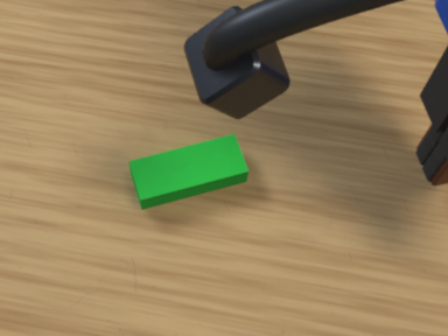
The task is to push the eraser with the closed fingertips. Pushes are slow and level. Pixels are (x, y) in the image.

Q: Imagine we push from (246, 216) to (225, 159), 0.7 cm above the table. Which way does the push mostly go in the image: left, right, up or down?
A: up

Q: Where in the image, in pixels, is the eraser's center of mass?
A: (188, 171)

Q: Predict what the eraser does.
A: It slides, and turns counterclockwise by about 40° (seen from above).
